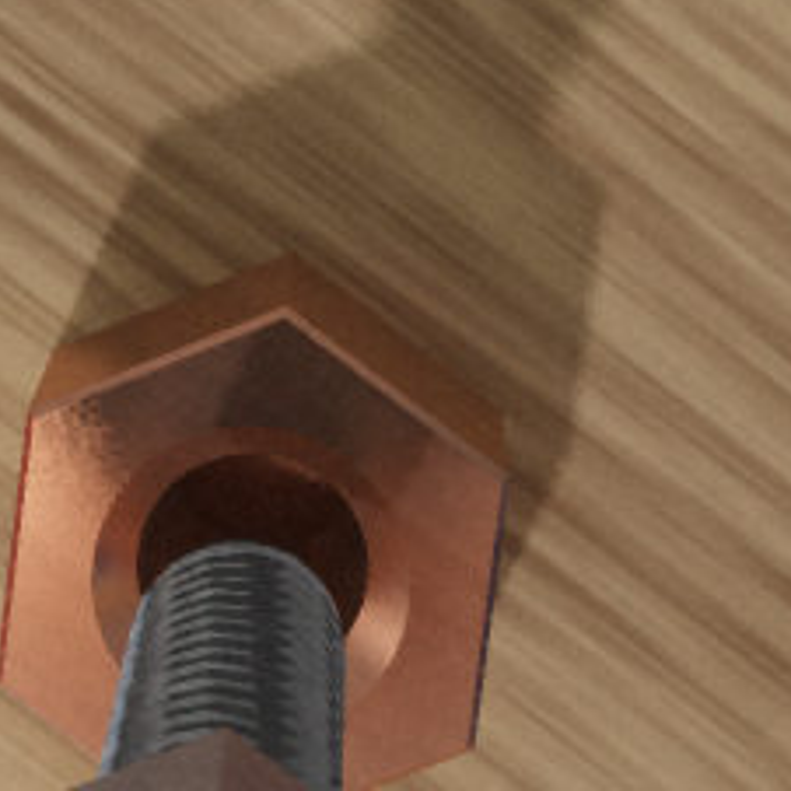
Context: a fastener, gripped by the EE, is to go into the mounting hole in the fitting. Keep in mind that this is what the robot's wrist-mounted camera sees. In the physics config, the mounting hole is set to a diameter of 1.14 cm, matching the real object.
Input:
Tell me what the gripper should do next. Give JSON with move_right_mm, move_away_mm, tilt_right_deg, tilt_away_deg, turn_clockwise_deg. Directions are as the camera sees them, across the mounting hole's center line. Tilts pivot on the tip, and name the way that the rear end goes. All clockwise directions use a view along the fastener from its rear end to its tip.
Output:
{"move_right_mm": 0.2, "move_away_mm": -0.4, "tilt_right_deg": 0, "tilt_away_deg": 0, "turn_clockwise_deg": 0}
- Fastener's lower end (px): x=239, y=641
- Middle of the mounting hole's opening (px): x=250, y=583
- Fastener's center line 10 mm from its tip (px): x=227, y=735
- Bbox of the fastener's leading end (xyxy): [135, 539, 343, 743]
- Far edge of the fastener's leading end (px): x=226, y=742
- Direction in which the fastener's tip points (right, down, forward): [0.04, -0.06, 1.00]
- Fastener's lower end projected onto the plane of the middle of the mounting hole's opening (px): x=246, y=591
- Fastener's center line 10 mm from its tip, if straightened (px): x=226, y=735
